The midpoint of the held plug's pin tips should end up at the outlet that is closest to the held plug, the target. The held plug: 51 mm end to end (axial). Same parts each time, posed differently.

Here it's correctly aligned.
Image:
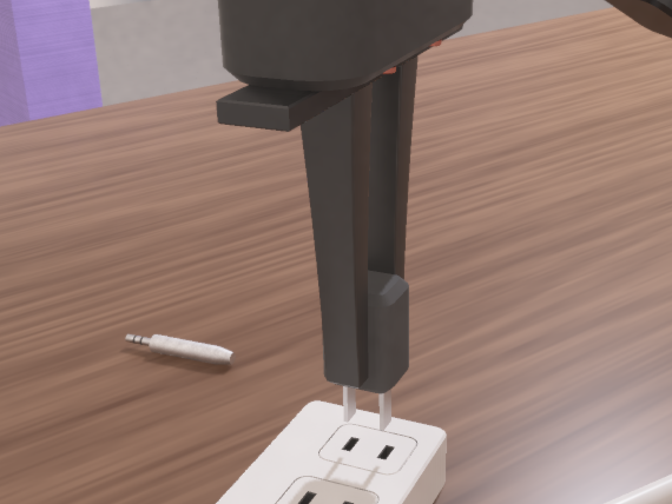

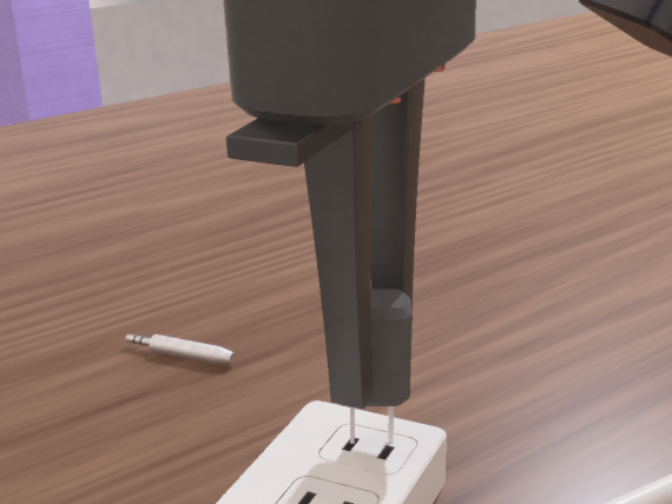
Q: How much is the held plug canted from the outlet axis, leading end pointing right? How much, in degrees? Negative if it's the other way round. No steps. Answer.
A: -2

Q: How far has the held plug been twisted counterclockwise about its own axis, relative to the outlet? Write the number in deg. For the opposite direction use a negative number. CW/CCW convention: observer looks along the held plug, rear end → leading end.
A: 25

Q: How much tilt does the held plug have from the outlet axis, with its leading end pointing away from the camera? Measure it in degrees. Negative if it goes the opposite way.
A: -3

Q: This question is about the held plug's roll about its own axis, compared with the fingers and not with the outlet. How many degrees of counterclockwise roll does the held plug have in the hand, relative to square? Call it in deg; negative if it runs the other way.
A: 25

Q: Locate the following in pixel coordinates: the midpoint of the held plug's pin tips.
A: [371, 439]

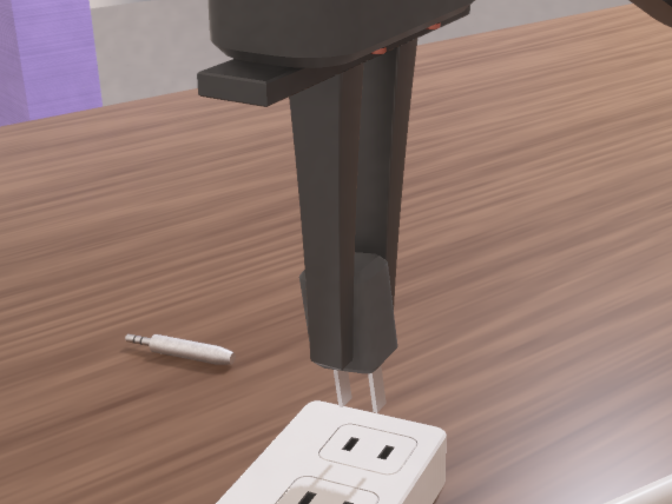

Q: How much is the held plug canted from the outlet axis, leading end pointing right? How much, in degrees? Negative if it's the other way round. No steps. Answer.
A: 6

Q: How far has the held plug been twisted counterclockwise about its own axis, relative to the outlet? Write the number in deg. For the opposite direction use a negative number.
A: -4

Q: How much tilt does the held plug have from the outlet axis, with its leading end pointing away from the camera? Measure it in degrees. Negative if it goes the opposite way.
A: -3

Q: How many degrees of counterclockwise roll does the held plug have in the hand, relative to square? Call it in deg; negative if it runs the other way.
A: 0

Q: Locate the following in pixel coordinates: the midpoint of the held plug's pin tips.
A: [362, 405]

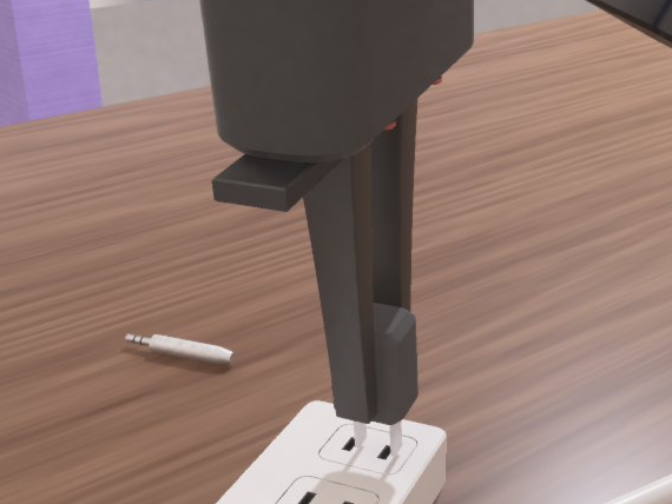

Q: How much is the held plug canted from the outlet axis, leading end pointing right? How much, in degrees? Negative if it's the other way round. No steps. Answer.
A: 2

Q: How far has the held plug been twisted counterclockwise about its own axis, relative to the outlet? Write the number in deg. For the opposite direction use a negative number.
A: 0

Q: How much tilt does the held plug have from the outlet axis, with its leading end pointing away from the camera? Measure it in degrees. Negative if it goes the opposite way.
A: 5

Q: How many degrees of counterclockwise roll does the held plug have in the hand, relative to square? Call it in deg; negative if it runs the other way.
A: 0

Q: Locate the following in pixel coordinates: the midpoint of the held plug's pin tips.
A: [378, 447]

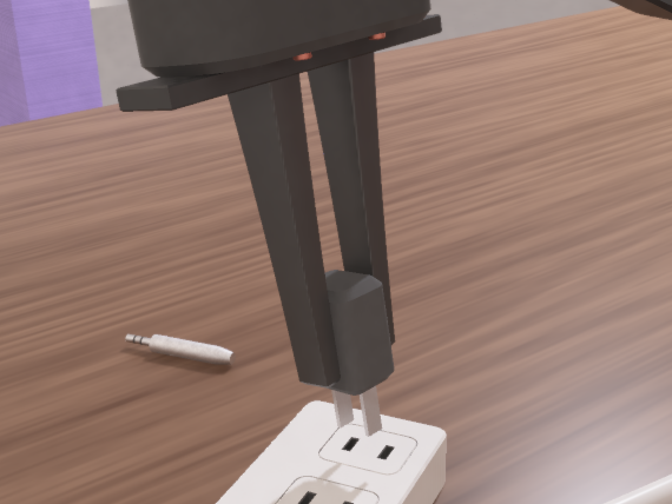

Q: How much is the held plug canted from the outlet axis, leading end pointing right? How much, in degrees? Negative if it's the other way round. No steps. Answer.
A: 7

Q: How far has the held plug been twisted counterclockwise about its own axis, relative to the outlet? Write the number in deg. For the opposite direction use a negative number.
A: -19

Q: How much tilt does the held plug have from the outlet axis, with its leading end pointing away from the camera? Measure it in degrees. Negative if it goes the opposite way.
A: -7

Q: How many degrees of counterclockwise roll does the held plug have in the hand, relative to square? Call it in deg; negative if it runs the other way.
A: -7

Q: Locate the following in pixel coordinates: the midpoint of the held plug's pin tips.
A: [359, 428]
